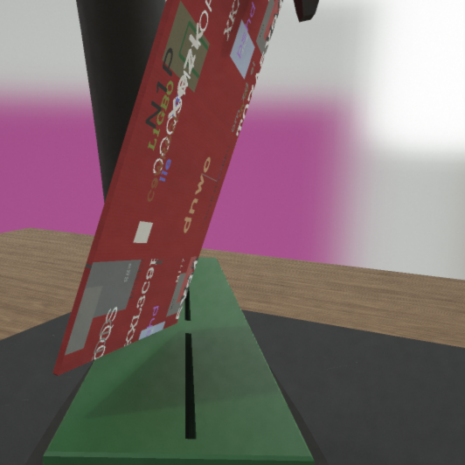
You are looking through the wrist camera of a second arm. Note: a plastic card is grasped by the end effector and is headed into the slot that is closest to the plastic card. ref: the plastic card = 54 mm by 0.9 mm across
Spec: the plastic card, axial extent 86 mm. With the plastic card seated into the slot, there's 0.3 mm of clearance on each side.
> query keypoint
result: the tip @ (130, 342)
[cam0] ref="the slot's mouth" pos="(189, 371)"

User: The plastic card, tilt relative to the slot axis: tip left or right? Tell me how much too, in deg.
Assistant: Left, 17°

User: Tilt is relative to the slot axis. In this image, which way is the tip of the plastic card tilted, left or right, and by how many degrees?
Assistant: Left, 17 degrees

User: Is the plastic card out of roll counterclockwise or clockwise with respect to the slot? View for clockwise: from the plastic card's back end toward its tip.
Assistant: Clockwise

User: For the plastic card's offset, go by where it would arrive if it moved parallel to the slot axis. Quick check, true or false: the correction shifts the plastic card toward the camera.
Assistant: True

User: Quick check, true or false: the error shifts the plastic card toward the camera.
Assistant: False

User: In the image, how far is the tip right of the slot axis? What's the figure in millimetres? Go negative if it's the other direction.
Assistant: -10.6

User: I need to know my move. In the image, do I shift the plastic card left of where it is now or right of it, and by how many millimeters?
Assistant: Right of it, 10.6 mm
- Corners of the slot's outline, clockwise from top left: (185, 334), (191, 334), (196, 436), (185, 435)
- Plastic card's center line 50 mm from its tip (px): (217, 71)
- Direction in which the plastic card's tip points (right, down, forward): [-0.31, 0.94, 0.11]
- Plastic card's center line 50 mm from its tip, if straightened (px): (133, 56)
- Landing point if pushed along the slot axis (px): (130, 366)
